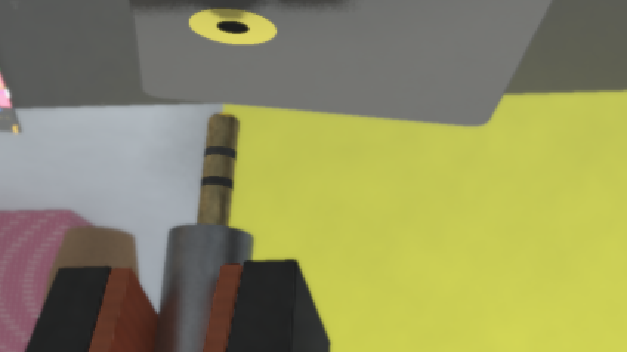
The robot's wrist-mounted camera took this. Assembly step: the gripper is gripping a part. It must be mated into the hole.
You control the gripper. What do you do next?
It's lined up and straight, so slide it straight in.
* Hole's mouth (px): (233, 26)
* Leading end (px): (224, 116)
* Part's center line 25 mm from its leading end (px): (201, 334)
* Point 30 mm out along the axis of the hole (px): (207, 278)
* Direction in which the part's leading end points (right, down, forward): [-0.01, -0.94, 0.34]
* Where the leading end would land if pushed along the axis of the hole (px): (233, 26)
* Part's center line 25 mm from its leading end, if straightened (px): (202, 335)
